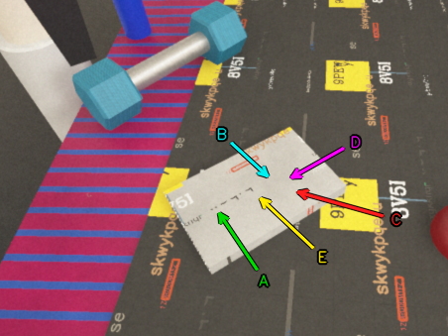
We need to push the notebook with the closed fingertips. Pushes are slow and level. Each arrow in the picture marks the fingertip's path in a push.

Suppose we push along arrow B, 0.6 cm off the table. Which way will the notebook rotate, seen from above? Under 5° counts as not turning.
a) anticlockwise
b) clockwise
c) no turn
b
